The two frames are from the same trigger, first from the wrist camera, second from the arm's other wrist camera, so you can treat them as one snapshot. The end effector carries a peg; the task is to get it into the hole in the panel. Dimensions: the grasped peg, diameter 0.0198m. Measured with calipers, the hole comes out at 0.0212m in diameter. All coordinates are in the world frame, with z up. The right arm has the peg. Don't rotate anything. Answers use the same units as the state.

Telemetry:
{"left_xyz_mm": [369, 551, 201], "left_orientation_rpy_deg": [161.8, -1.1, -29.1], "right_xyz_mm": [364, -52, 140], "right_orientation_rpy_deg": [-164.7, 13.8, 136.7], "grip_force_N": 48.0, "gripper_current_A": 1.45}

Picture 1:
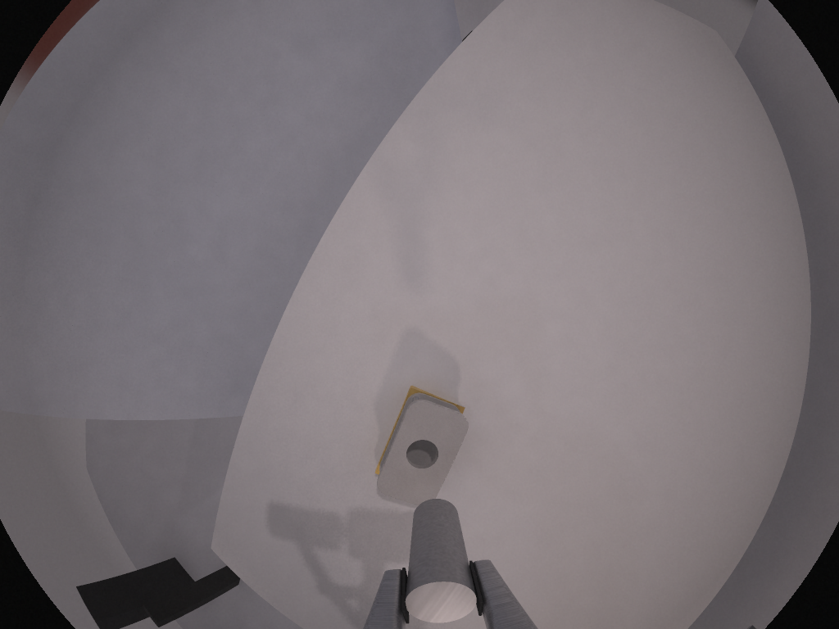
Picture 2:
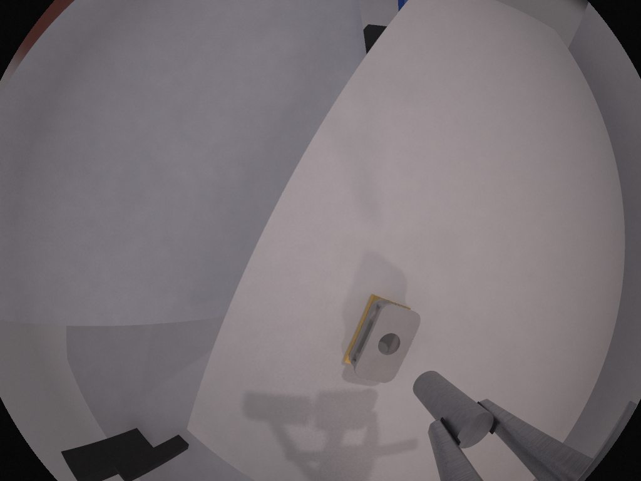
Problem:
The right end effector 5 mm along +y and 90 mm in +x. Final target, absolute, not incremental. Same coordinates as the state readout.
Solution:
[454, -47, 140]
